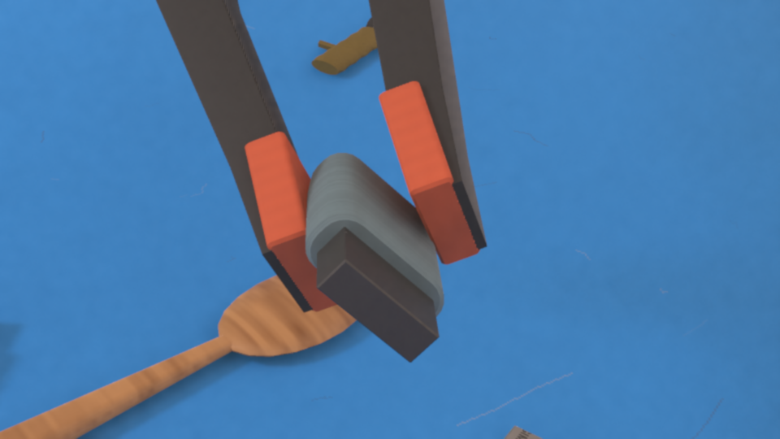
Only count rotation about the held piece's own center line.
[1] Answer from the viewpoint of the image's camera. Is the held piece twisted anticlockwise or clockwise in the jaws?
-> Anticlockwise
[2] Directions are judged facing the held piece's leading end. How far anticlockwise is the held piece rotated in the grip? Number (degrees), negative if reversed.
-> 26
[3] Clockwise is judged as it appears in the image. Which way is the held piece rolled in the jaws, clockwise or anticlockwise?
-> Anticlockwise
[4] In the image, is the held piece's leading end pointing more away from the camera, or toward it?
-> Toward
